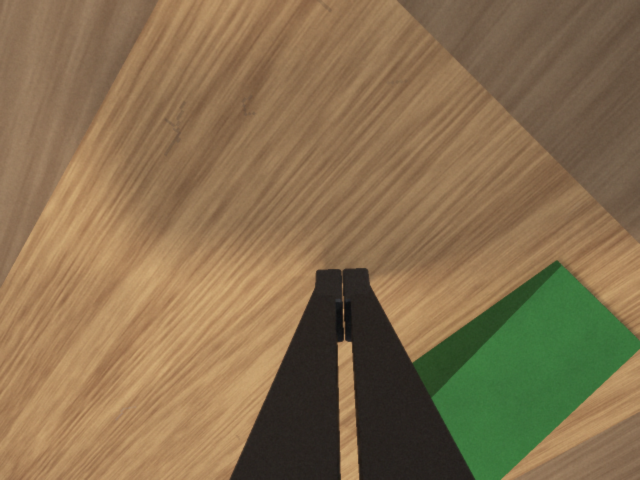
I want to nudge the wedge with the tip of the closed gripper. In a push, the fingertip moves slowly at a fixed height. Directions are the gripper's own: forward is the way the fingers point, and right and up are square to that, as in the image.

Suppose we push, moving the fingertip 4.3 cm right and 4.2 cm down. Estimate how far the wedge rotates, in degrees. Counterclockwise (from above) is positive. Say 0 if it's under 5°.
0
